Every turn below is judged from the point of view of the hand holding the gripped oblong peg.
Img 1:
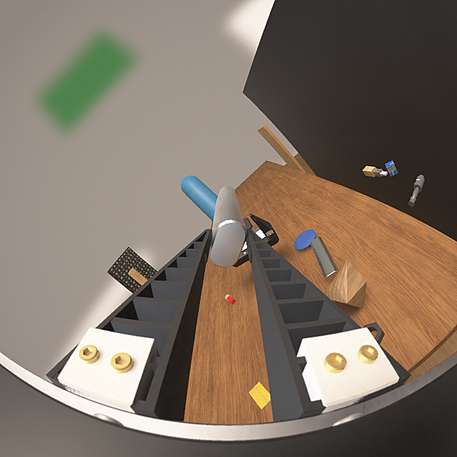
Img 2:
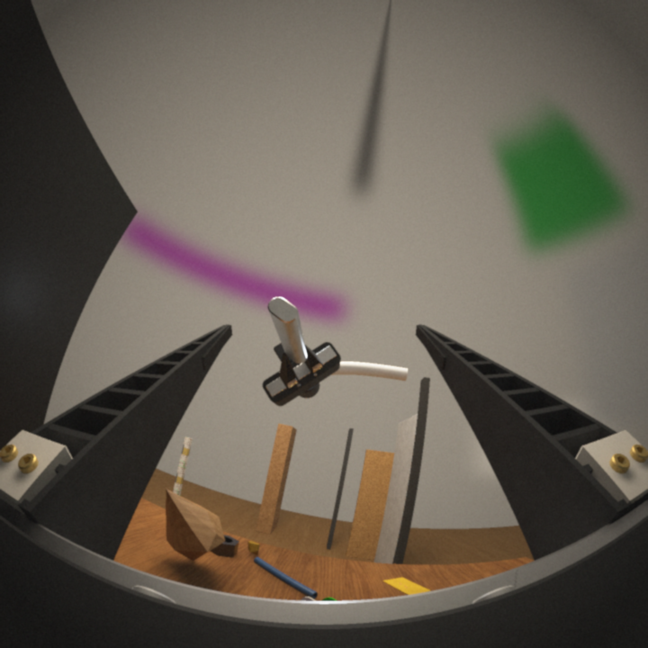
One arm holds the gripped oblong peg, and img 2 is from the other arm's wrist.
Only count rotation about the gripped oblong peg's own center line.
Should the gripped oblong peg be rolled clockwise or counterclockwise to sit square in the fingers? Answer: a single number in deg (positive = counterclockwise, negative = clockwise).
18
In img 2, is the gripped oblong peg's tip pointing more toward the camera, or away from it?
Toward
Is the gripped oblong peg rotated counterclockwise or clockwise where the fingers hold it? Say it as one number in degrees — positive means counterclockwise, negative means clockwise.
-18
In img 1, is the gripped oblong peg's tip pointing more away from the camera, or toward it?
Away
